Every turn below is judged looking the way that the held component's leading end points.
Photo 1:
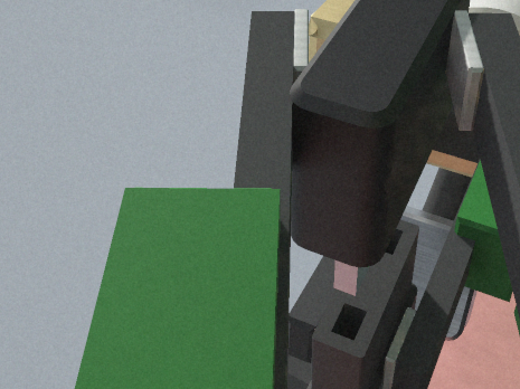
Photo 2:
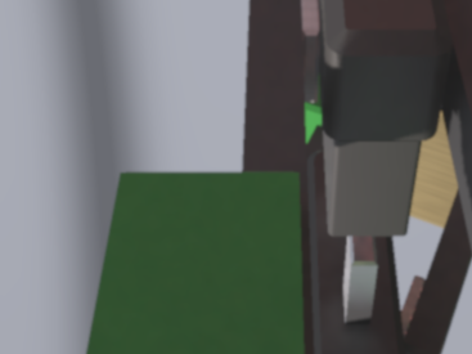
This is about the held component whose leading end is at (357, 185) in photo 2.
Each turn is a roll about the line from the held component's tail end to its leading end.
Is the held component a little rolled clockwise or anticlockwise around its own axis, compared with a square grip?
clockwise

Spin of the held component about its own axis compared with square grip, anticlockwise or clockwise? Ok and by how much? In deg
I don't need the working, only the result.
clockwise, 24°

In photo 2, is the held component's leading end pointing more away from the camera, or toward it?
toward
